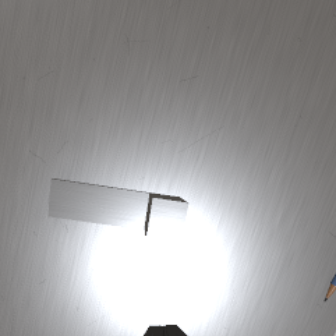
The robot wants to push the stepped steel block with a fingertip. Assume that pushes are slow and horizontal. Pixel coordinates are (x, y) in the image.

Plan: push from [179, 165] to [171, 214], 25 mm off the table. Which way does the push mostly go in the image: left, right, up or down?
down

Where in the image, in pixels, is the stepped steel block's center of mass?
[138, 211]

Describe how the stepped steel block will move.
It slides, and turns clockwise by about 35° (seen from above).
